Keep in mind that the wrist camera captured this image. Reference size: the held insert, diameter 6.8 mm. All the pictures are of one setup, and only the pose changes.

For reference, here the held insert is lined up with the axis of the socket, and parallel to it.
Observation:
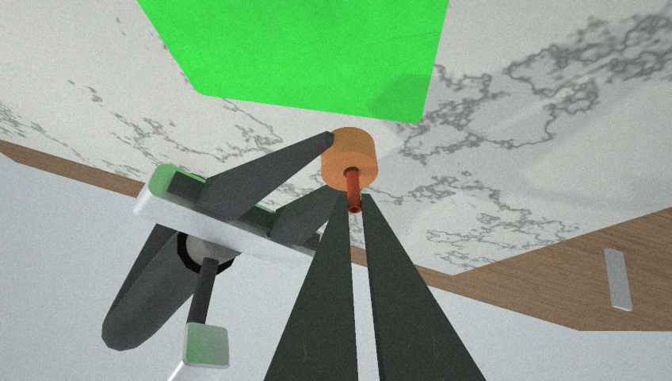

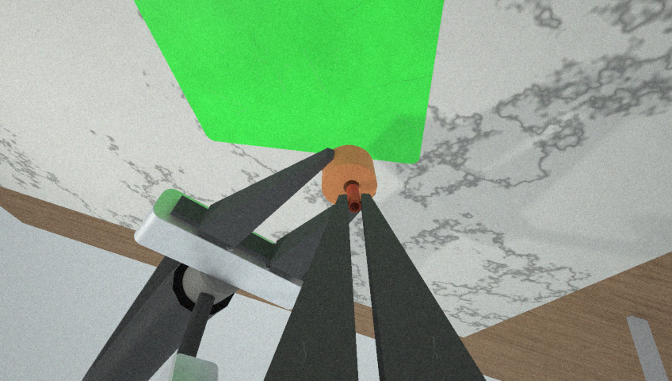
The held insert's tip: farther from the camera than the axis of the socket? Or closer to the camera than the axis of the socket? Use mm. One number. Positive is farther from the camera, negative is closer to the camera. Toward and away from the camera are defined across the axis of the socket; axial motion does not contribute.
+0.1
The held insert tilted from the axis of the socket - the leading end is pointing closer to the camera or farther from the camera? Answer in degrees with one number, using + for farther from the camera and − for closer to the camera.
+17.5
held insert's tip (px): (352, 189)
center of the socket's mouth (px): (351, 187)
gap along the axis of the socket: 2.1 mm

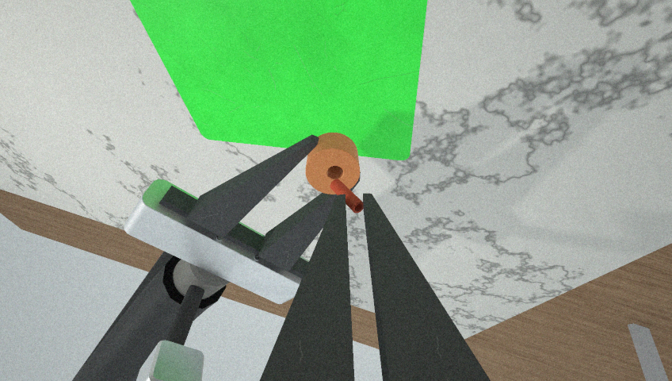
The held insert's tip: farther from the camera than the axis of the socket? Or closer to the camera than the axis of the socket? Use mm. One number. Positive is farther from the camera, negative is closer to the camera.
+0.5
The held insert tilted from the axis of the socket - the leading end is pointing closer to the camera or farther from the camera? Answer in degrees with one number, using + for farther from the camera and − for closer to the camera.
+2.0
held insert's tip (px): (335, 184)
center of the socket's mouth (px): (335, 172)
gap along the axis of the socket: 10.9 mm

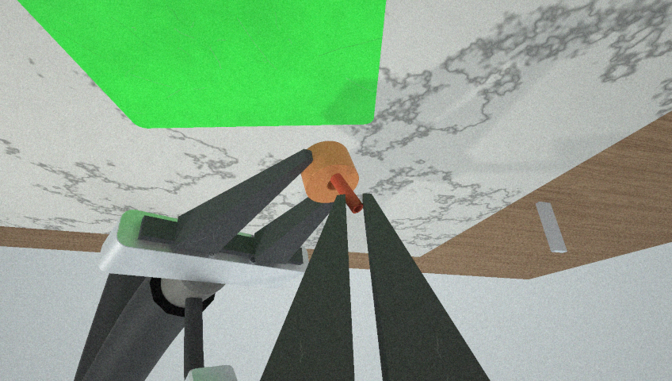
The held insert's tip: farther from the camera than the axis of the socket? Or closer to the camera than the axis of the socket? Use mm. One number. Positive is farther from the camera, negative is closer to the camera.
-8.5
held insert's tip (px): (335, 178)
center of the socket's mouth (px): (335, 184)
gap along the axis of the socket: 2.8 mm

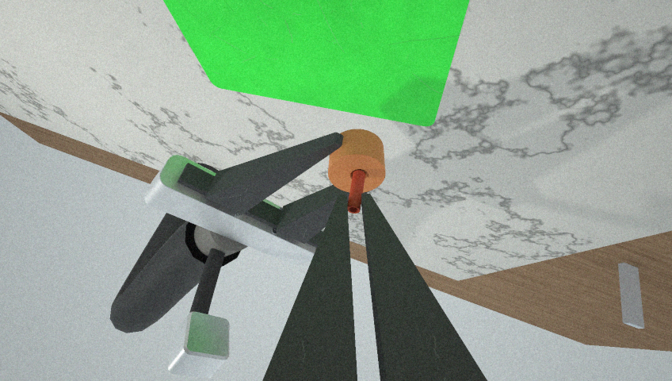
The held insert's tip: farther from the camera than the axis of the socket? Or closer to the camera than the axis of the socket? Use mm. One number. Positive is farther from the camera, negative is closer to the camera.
-1.4
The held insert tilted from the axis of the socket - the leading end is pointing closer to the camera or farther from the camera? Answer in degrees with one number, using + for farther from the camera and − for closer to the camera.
-0.7
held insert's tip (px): (359, 174)
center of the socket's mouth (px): (359, 175)
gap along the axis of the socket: 0.6 mm
